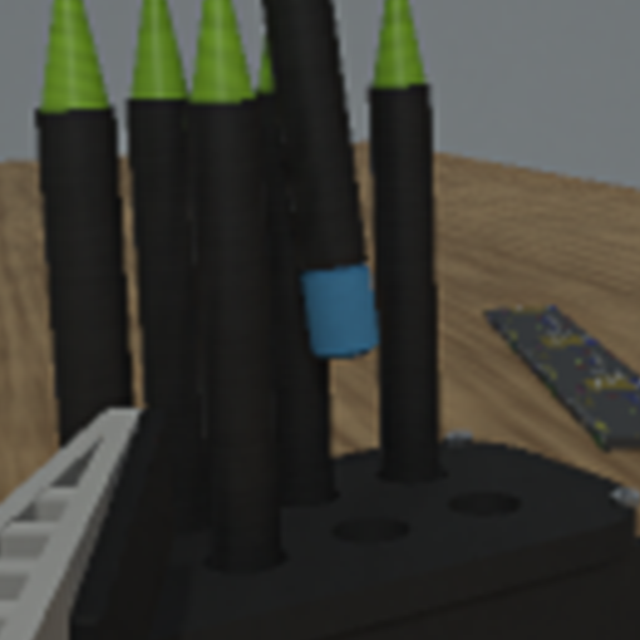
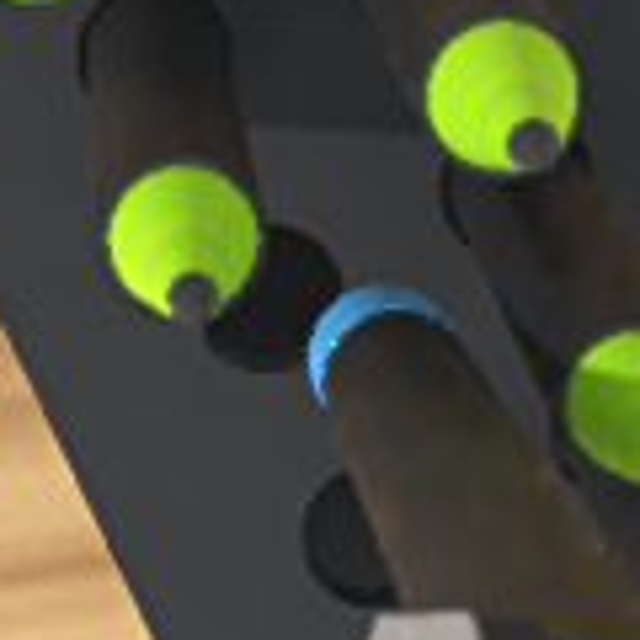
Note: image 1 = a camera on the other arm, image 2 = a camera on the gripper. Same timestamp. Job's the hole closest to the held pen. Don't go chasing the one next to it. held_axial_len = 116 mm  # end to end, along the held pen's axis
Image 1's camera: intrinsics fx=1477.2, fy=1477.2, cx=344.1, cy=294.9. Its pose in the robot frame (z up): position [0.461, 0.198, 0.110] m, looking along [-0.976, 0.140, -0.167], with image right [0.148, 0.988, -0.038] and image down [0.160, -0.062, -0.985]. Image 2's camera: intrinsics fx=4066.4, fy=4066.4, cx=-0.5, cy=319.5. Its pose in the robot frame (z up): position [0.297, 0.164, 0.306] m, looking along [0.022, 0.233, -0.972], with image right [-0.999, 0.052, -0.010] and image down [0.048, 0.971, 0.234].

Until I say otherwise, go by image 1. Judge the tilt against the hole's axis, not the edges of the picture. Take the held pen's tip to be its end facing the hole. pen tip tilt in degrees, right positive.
6

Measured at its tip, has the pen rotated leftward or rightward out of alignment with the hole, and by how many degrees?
Rightward, 6°
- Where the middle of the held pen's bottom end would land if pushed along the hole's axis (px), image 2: (354,274)
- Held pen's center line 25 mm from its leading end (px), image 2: (417,423)
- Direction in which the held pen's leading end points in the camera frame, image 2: [0.01, -0.14, 0.99]
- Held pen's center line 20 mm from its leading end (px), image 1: (325,198)

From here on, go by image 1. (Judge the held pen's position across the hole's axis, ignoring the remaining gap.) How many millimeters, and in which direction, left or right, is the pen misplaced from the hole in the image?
2.2 mm, left

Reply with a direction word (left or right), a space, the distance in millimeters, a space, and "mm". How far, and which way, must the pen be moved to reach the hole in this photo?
right 2.2 mm
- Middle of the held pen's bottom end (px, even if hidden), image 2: (381,355)

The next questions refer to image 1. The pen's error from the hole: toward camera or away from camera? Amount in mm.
Away from camera, 5.4 mm.
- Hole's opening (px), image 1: (370,530)
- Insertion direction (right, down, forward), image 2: [0.01, -0.23, 0.97]
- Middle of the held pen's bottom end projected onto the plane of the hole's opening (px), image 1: (353,517)
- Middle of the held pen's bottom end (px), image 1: (346,353)
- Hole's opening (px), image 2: (267,299)
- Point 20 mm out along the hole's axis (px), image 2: (285,375)
